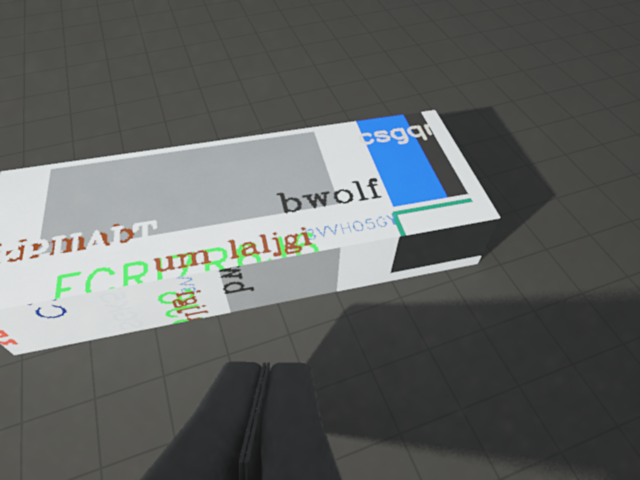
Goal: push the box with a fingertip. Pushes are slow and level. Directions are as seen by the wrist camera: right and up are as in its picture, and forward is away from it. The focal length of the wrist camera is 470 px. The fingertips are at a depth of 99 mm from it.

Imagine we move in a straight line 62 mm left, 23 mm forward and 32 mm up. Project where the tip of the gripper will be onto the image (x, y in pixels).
(39, 251)

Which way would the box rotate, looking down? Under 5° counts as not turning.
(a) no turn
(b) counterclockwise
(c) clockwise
c

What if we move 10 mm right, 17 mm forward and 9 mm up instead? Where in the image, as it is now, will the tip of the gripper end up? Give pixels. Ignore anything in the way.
(316, 347)

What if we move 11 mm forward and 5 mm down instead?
(272, 414)

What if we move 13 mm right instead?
(328, 407)

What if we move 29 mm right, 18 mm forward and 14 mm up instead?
(392, 324)
